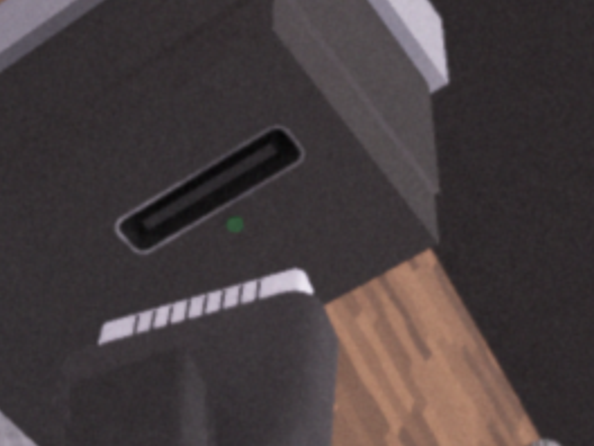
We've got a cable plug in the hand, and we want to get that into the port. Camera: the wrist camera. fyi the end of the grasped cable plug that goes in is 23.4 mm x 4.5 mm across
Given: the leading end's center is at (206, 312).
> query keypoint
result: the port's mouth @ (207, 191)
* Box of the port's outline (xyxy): [118, 128, 300, 250]
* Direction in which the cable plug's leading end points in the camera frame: [0.12, -0.64, 0.76]
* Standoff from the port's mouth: 21.7 mm
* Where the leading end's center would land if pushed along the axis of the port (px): (216, 198)
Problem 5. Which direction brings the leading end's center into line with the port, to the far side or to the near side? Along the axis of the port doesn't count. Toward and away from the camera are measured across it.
Near side
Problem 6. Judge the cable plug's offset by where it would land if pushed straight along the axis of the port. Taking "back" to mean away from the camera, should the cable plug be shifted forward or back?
forward
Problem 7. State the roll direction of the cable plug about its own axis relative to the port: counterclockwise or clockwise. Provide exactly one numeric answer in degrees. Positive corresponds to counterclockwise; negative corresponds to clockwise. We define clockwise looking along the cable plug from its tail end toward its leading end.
-14
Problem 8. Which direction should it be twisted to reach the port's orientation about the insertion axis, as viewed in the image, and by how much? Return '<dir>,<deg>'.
counterclockwise,14
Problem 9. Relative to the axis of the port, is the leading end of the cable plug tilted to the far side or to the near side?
Far side
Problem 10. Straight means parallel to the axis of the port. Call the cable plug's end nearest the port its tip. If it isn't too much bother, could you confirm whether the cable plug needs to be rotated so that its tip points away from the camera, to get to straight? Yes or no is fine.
No
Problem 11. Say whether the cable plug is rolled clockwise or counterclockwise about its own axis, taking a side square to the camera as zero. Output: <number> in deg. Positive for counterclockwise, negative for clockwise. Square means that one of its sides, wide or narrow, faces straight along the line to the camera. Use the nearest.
31
